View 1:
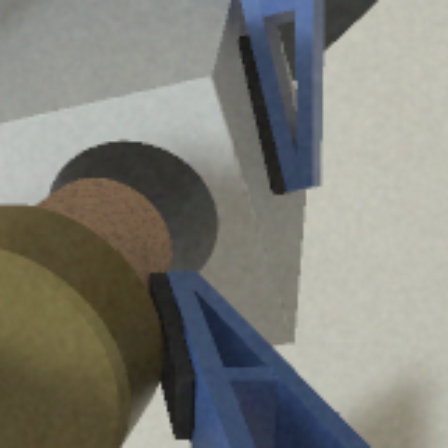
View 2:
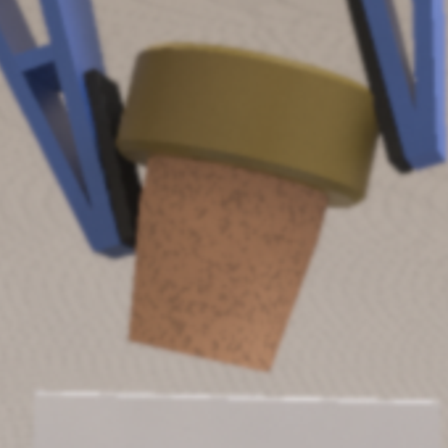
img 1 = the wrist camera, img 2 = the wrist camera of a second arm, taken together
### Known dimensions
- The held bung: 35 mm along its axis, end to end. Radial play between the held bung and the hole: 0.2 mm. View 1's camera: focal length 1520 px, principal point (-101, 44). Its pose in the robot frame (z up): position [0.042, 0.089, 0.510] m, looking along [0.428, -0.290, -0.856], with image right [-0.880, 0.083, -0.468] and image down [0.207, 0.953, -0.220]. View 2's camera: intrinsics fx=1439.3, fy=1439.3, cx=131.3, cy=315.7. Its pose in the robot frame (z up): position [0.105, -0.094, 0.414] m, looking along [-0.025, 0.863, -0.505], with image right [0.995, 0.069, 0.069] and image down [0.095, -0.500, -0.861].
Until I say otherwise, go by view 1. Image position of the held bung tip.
(106, 240)
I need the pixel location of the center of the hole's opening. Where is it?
(130, 219)
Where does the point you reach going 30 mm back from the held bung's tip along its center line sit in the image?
(13, 353)
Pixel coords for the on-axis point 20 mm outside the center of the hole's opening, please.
(108, 292)
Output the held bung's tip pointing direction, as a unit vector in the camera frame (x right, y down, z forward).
[0.47, -0.33, 0.82]
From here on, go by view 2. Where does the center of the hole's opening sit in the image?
(176, 397)
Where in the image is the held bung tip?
(198, 356)
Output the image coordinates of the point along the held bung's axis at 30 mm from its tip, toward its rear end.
(251, 120)
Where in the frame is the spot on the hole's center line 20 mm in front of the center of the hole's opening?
(179, 237)
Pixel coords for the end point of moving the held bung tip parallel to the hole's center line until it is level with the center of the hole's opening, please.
(197, 398)
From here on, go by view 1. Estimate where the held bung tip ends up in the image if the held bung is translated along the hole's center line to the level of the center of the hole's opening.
(112, 222)
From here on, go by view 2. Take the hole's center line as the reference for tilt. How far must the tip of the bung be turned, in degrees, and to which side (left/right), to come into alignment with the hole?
11 degrees, right
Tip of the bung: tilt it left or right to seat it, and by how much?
Right by 11°
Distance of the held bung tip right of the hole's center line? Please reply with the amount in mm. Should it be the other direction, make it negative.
2.6
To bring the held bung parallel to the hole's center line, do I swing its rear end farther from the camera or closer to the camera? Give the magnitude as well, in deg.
farther, 3°
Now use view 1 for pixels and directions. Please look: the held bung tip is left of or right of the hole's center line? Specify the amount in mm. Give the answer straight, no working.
left, 2.3 mm
